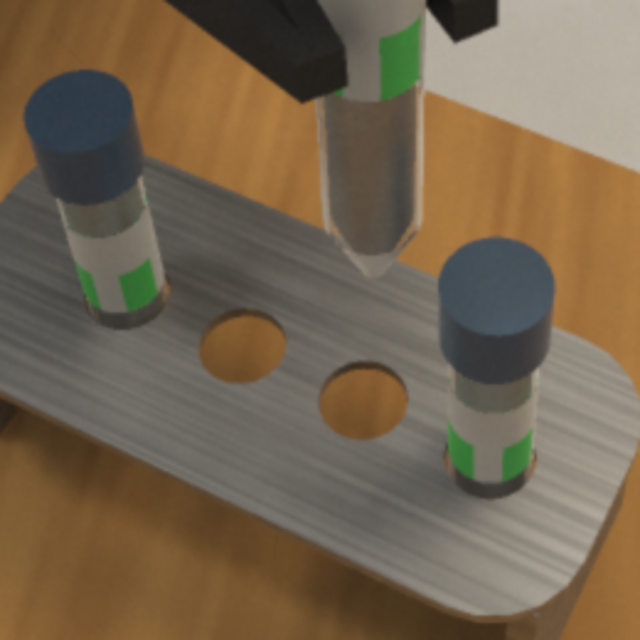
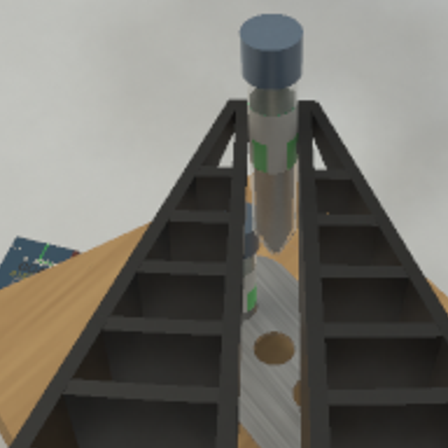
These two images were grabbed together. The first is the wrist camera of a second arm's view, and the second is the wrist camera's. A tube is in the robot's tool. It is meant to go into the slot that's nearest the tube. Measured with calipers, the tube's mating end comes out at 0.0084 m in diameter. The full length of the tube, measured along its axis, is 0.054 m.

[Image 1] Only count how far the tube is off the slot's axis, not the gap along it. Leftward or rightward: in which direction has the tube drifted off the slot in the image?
Rightward

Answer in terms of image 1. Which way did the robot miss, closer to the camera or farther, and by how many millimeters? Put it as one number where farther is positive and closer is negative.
-3.7 mm
